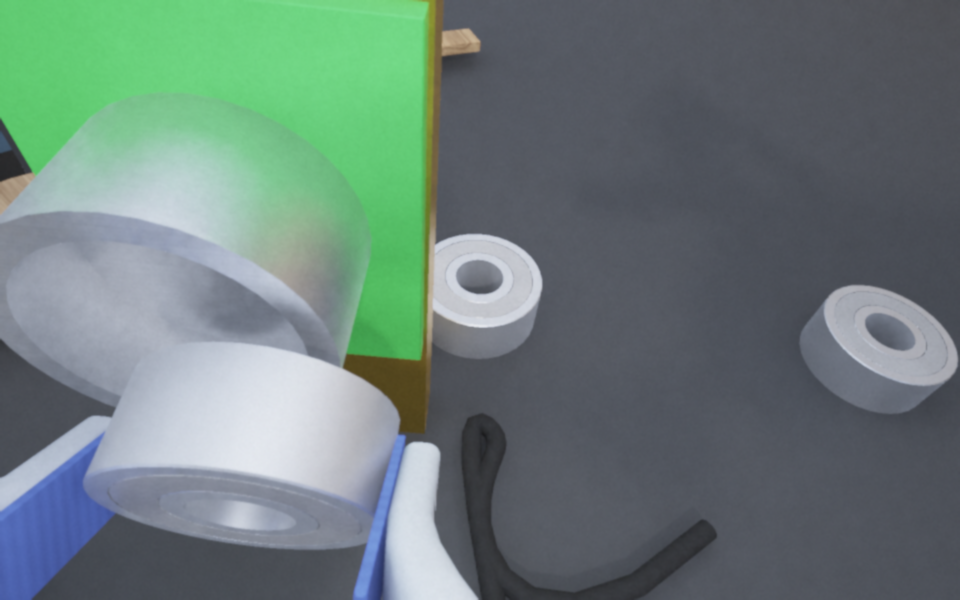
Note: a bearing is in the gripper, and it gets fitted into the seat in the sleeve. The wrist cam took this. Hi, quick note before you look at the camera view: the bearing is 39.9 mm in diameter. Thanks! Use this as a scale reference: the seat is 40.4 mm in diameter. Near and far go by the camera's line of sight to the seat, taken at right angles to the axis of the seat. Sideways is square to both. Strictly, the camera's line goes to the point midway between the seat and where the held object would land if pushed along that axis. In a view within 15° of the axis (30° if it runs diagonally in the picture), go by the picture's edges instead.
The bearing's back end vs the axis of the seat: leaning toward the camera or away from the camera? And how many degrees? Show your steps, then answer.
If it were straight, the bearing would be seen about 62° from end-on
It's seen about 68° from end-on
Its back end leans 68 - 62 = 6° away from the camera, so its leading end points toward the camera
Answer: away, 6 deg

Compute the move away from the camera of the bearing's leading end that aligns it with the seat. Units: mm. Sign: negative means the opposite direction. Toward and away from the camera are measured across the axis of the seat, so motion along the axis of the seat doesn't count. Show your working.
Leading end at [272, 408], seat at [167, 344]
Gap along the axis ≈ 2.3 mm
Pushed straight in, it lands at [276, 395]
Its miss has a component of 16.8 px away from the camera
Scale that way ≈ 3.43 px/mm
Offset = 16.8 / 3.43 = 4.9 mm
Answer: -4.9

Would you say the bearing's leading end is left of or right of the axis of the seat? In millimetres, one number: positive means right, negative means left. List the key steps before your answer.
Leading end at [272, 408], seat at [167, 344]
Gap along the axis ≈ 2.3 mm
Pushed straight in, it lands at [276, 395]
Its miss has a component of 120.9 px right
Scale that way ≈ 7.06 px/mm
Offset = 120.9 / 7.06 = 17.1 mm
Answer: 17.1
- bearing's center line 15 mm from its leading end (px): [243, 506]
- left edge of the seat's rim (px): [6, 294]
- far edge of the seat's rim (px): [151, 406]
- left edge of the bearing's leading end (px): [134, 372]
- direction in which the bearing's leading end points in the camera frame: [0.06, -0.81, 0.58]
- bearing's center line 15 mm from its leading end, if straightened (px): [241, 502]
